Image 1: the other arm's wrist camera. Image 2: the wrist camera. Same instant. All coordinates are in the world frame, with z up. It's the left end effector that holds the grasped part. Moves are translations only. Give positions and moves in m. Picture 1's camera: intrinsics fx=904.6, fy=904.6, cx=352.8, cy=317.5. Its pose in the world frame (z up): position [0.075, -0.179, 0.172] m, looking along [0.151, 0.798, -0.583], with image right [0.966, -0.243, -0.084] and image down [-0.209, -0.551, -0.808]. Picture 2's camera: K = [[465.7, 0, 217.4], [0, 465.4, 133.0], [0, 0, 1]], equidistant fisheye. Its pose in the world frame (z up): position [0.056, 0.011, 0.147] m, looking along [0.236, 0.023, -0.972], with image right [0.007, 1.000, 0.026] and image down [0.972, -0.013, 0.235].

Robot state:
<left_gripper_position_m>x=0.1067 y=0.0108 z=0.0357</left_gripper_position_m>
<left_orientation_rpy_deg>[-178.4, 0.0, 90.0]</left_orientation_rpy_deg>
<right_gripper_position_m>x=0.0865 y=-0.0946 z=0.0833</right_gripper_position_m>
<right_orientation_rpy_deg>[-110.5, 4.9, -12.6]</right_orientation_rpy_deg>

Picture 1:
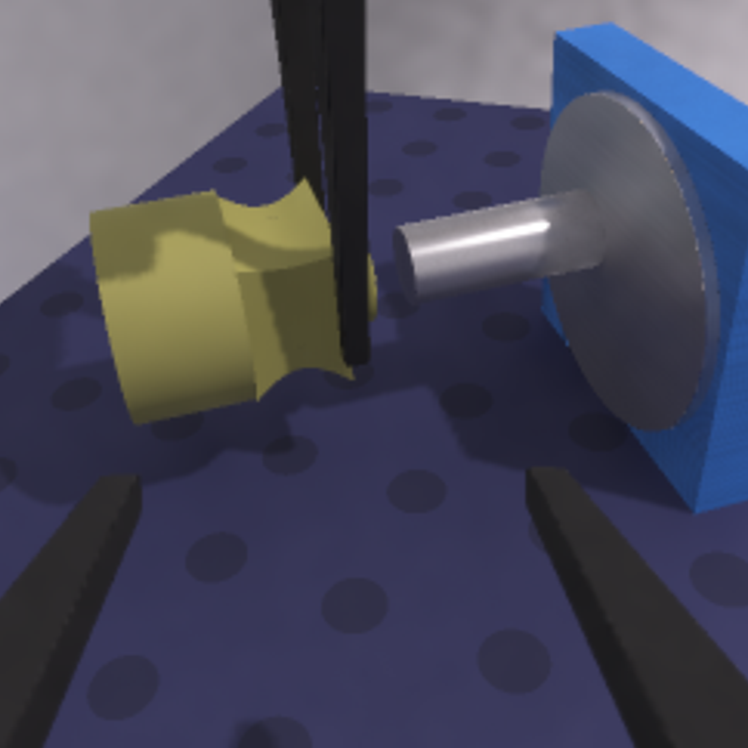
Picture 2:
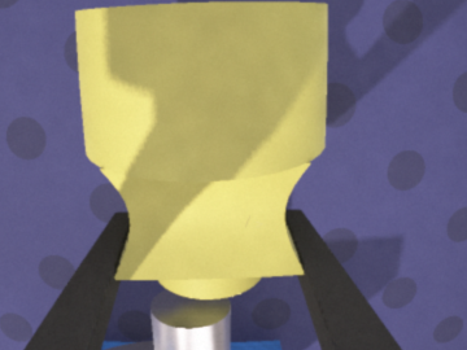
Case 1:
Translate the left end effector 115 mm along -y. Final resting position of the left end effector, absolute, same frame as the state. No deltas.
x=0.1067 y=-0.1042 z=0.0357
